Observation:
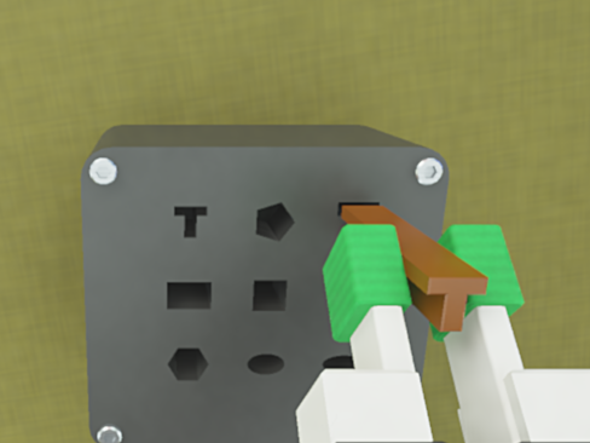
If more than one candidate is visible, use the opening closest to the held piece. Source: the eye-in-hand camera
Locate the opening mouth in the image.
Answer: (357, 222)
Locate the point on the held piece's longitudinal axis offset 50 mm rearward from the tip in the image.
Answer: (454, 305)
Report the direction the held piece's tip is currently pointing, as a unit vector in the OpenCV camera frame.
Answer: [0.00, -0.29, 0.96]
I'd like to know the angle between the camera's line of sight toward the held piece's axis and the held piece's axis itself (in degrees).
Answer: 23.1 degrees
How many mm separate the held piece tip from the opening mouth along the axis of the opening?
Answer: 3 mm
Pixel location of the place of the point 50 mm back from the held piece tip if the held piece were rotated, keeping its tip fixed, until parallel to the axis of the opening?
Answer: (454, 305)
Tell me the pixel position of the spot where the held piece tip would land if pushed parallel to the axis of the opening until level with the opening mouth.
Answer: (357, 222)
